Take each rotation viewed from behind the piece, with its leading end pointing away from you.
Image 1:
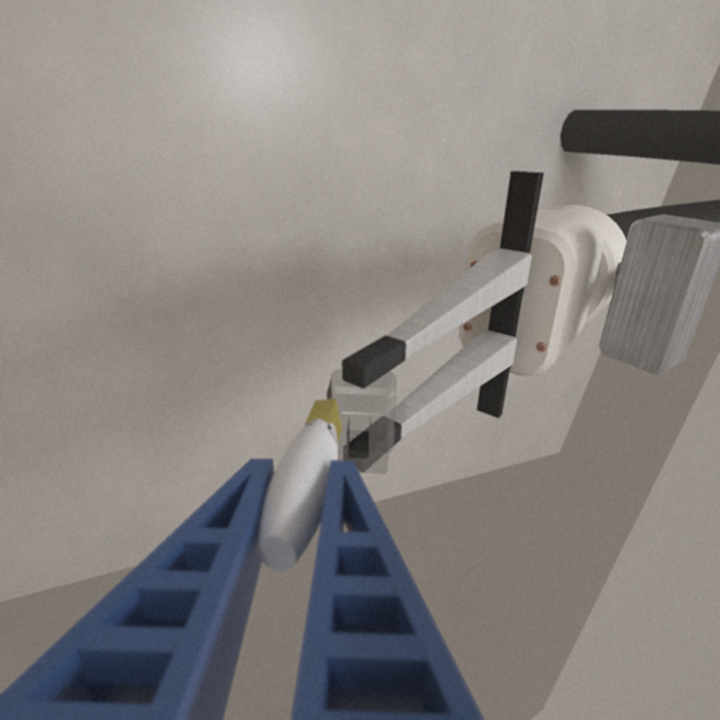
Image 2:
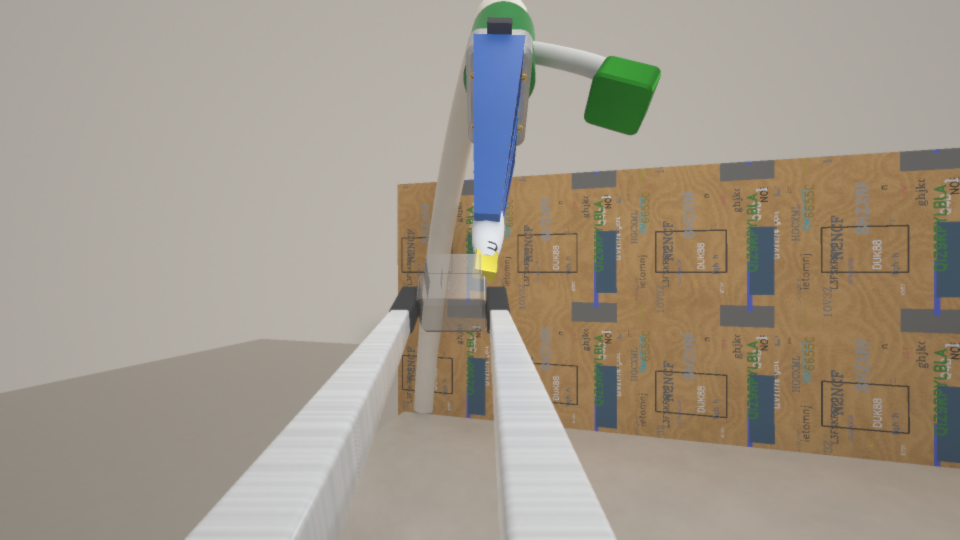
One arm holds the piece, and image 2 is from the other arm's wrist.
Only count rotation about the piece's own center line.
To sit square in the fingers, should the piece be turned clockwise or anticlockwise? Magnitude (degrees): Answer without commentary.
Clockwise, 10.5°
